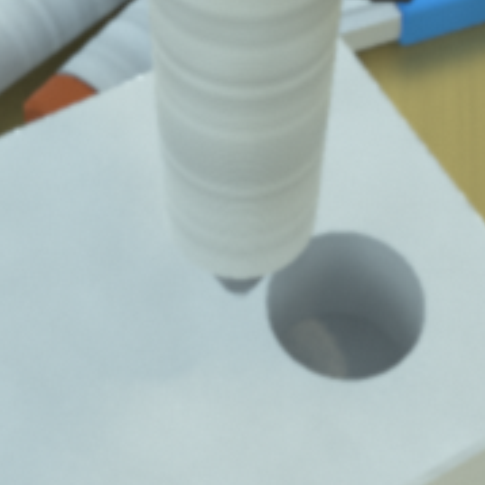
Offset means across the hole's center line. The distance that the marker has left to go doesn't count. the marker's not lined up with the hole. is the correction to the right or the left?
to the right
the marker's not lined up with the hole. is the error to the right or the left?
to the left
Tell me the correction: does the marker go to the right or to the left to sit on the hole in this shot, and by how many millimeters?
To the right, 14.0 millimeters
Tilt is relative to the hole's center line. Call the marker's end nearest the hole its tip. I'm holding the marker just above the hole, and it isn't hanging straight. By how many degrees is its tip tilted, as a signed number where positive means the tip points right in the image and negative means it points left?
-2°
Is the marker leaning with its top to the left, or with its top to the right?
Top to the right
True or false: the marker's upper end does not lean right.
false
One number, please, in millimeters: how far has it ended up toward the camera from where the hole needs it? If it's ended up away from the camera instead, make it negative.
+4.0 mm
